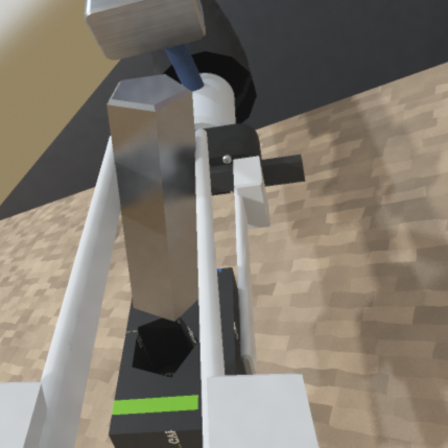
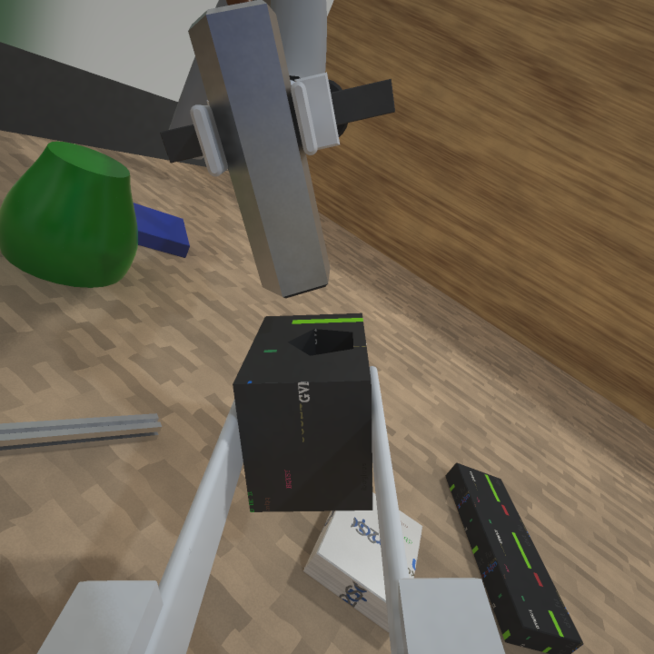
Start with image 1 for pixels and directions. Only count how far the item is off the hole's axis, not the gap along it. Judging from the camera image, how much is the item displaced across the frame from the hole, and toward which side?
7.1 mm toward the right
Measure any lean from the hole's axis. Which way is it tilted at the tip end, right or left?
left
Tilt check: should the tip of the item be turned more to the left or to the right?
right
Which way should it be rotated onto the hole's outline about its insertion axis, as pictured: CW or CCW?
CCW
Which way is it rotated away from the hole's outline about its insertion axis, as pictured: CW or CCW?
CW
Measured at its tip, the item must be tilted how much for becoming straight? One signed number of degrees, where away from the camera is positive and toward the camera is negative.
+2°
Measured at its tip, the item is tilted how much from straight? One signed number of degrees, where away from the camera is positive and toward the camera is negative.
-2°
